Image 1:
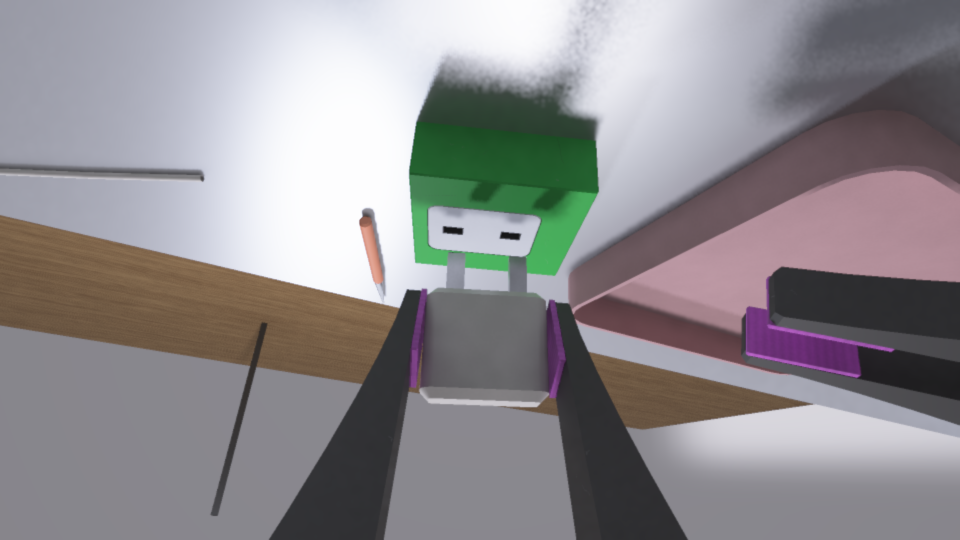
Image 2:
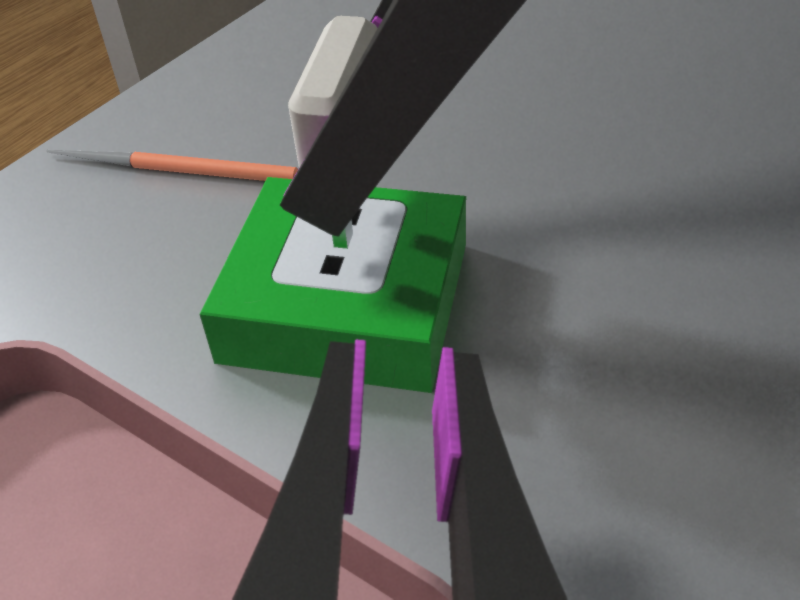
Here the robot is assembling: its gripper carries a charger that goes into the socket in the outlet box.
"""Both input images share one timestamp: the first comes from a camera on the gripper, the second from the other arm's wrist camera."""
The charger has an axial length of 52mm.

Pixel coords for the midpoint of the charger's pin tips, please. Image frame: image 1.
(486, 256)

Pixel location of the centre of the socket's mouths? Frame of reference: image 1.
(481, 233)

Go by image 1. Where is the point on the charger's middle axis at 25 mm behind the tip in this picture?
(485, 321)

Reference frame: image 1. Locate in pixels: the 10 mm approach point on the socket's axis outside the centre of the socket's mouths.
(480, 256)

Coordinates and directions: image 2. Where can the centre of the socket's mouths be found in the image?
(341, 239)

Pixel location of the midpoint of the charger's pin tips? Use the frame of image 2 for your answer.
(353, 214)

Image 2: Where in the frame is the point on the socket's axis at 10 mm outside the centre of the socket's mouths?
(338, 214)

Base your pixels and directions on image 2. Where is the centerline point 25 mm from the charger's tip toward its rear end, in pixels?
(344, 144)

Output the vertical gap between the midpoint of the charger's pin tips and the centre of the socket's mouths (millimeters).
12.2

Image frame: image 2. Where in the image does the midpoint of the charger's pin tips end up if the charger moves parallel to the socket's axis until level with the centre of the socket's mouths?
(356, 246)

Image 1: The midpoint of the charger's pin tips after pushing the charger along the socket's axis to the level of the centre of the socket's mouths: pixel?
(488, 227)

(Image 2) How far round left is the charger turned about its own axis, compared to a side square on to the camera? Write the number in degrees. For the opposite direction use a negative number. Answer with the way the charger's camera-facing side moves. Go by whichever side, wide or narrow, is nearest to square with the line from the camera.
+18.3

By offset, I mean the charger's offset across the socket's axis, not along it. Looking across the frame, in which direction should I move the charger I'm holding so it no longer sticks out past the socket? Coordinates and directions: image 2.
To the left.

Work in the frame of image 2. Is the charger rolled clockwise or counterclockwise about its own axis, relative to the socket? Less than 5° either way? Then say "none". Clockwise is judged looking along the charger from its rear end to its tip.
none

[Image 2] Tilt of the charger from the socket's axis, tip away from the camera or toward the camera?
away

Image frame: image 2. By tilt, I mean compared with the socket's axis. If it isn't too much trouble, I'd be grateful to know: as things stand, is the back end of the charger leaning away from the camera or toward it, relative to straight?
Toward

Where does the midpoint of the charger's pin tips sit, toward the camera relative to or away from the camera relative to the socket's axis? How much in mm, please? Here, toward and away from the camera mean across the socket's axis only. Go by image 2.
3.7 mm toward

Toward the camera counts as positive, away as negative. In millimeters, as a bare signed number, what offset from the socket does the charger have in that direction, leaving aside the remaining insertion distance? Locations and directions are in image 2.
3.7
